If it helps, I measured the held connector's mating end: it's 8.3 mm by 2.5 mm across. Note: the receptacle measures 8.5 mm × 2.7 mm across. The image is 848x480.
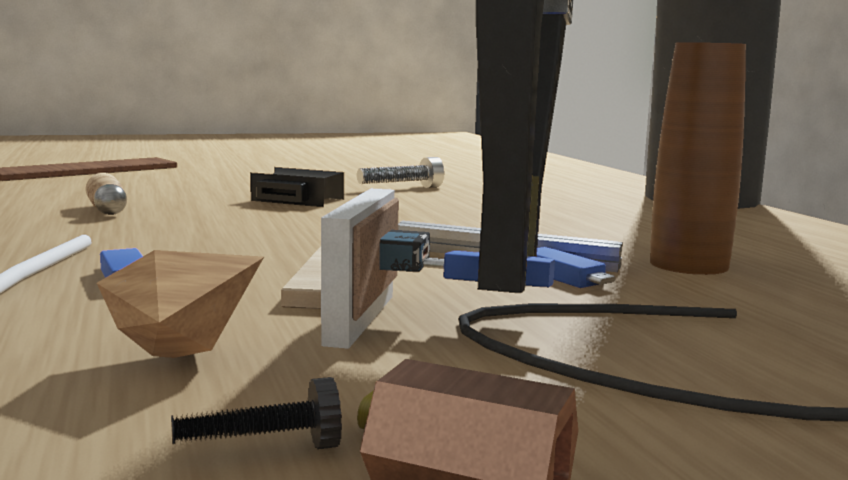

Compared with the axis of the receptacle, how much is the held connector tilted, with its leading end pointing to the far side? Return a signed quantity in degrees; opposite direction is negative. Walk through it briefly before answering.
If it were straight, the held connector would be seen about 80° from end-on
It's seen about 75° from end-on
Its rear end leans 80 - 75 = 5° to the near side, so its leading end points to the far side
Answer: 5

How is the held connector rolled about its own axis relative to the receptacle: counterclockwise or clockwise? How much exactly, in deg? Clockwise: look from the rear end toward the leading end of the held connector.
clockwise, 9 degrees

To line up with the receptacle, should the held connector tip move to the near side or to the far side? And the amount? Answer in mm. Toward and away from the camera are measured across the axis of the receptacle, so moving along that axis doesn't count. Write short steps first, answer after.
Leading end at (426, 262), receptacle at (425, 251)
Gap along the axis ≈ 0.8 mm
Pushed straight in, it lands at (423, 262)
Its miss has a component of 0.8 px to the near side
Scale that way ≈ 0.6 px/mm
Offset = 0.8 / 0.6 = 1.3 mm
Answer: far side, 1.3 mm

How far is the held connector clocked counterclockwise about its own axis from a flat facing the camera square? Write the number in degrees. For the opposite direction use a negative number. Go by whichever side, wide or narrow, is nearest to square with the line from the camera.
5

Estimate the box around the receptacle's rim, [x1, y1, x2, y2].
[422, 245, 427, 258]

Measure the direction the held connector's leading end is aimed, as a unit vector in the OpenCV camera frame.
[-0.96, -0.07, 0.26]

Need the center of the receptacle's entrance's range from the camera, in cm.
25.5 cm

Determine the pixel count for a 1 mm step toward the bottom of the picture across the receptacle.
3.3

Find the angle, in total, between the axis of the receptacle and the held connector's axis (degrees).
4 degrees
